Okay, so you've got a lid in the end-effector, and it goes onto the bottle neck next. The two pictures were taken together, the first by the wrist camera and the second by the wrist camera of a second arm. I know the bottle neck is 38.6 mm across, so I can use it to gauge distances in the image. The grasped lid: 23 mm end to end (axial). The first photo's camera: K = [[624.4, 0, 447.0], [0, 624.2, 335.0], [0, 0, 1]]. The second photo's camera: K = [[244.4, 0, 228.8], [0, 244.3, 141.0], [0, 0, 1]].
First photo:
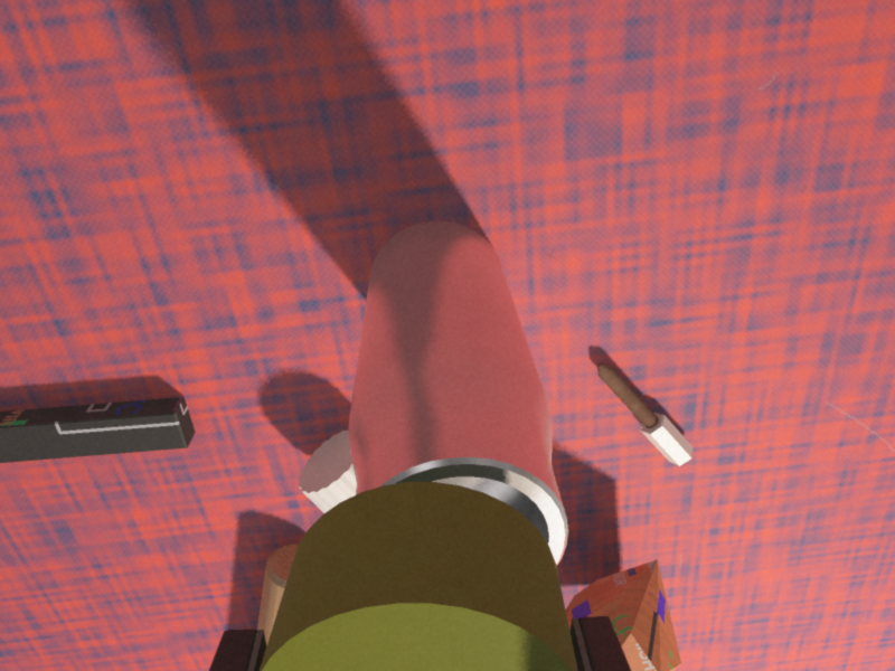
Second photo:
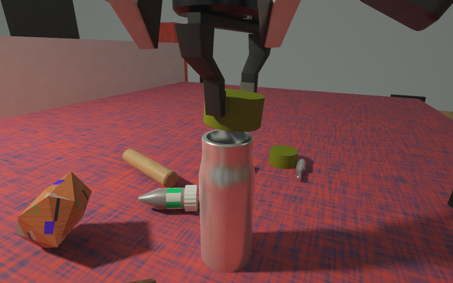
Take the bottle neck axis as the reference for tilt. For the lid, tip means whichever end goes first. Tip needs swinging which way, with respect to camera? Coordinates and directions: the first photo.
Toward the camera.

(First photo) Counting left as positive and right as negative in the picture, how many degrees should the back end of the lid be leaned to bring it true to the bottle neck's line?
-3°

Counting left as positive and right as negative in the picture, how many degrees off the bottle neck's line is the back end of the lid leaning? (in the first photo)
3°

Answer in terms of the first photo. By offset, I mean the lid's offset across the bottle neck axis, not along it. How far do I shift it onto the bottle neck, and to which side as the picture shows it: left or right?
6.5 mm to the right

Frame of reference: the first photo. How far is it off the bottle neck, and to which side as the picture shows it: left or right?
6.5 mm to the left
